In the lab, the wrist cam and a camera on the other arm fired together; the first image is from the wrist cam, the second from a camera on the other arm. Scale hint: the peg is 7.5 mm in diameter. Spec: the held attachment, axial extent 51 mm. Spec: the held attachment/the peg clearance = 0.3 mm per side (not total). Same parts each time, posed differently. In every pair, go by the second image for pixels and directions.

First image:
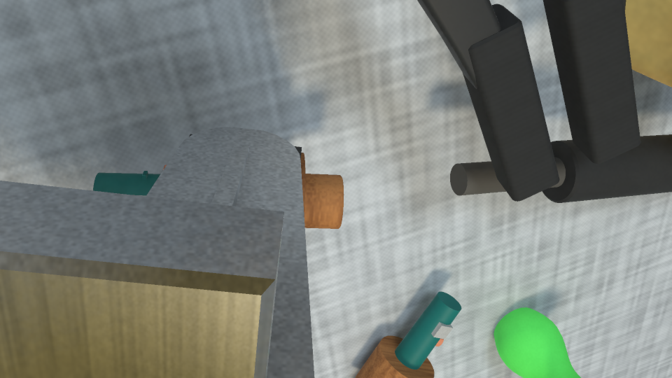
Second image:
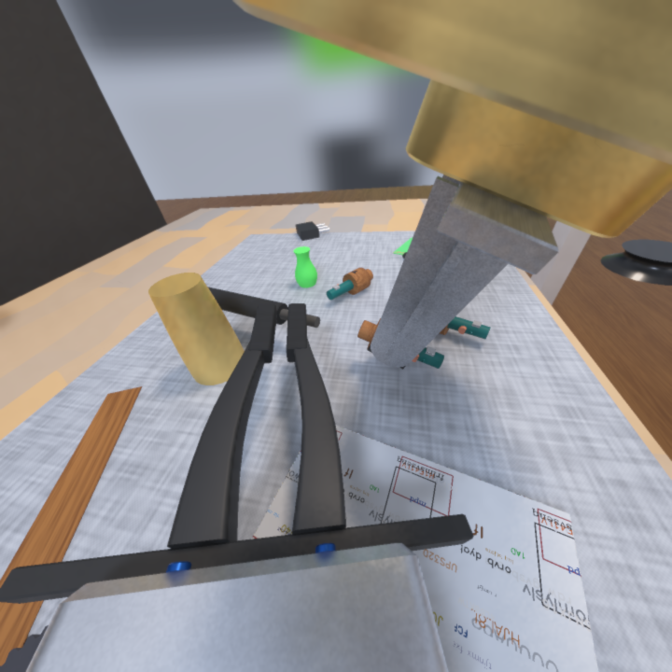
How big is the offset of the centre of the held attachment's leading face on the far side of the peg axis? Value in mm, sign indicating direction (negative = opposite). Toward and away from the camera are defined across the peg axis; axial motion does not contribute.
+2

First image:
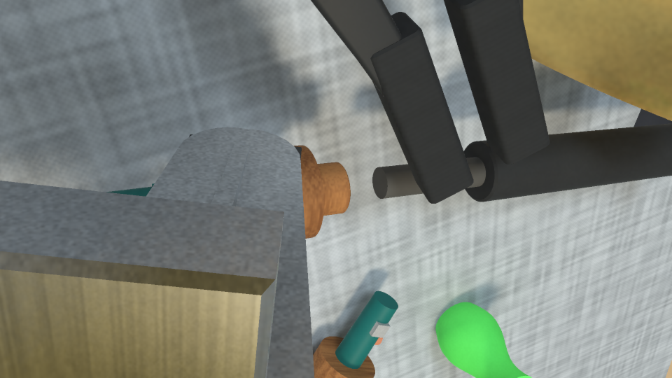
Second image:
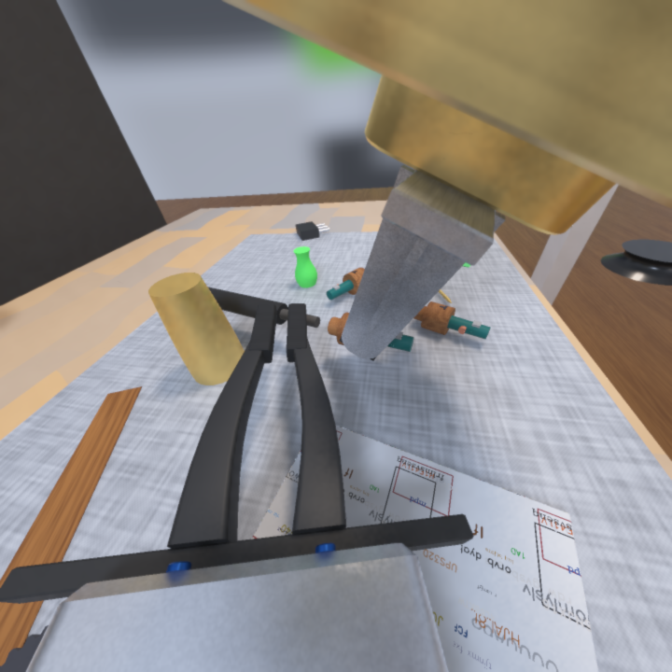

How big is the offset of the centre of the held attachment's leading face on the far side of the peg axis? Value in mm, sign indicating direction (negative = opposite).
0

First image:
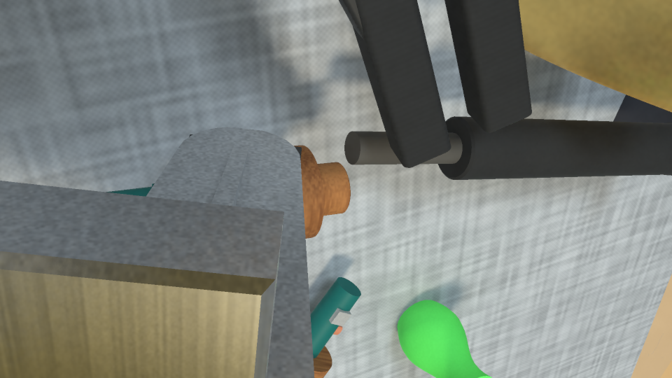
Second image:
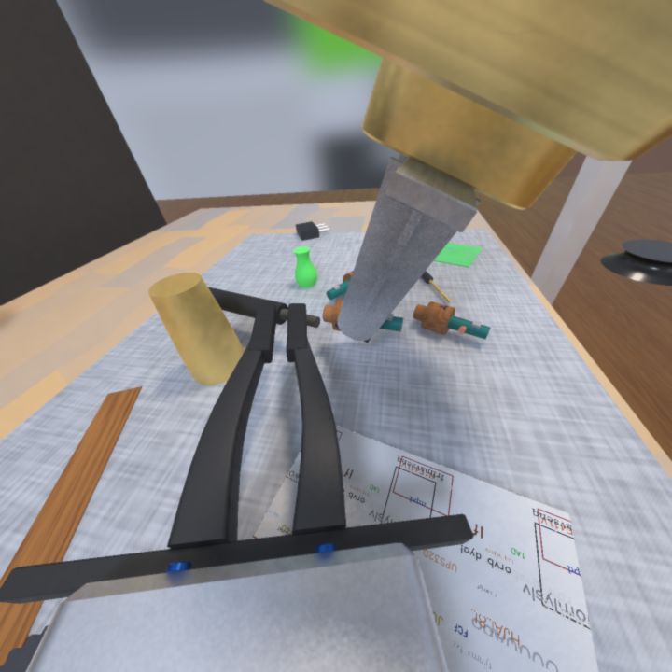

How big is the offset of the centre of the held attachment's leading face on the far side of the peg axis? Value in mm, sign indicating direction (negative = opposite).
+7
